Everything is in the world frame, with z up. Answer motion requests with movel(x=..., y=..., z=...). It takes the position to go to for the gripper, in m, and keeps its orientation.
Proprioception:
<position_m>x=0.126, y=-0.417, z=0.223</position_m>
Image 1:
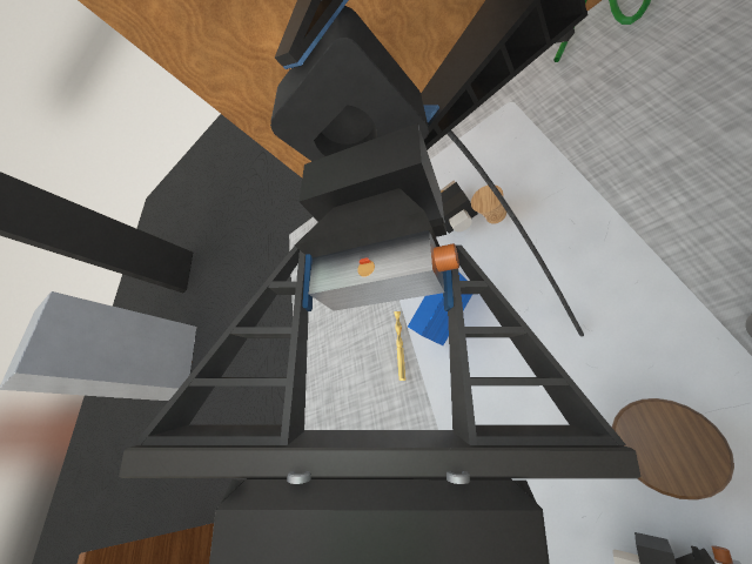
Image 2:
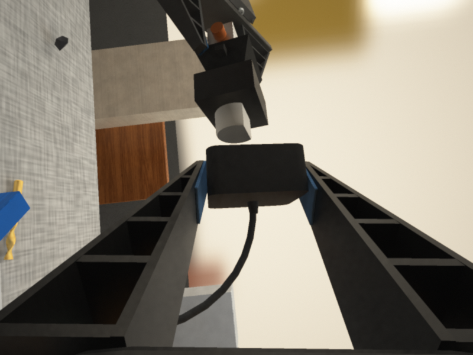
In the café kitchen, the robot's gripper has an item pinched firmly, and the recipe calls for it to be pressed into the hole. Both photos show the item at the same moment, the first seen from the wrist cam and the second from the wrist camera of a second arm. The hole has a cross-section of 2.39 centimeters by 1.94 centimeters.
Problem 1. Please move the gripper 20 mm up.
movel(x=0.126, y=-0.417, z=0.243)
